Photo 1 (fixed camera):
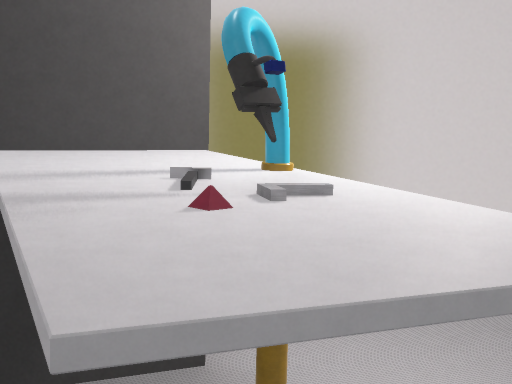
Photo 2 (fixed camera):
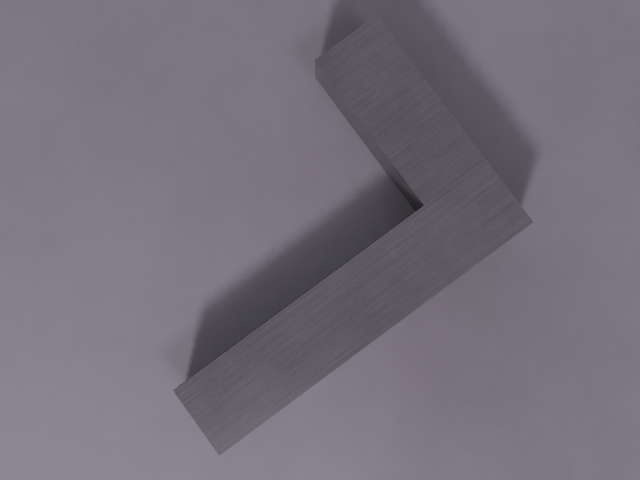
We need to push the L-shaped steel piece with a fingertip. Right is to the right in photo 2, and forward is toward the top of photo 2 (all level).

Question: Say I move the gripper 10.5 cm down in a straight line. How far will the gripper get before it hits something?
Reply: About 9.8 cm
